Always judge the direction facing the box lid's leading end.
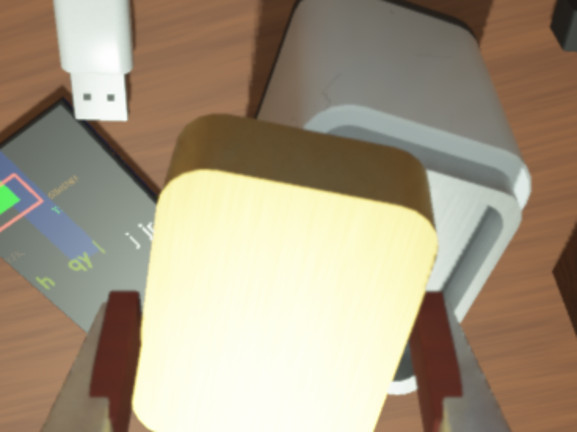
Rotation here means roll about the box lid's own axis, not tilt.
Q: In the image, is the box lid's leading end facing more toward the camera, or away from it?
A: away
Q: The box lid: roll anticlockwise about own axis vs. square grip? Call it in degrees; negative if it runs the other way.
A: +11
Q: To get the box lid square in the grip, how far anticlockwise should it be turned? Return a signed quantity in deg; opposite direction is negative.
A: -11
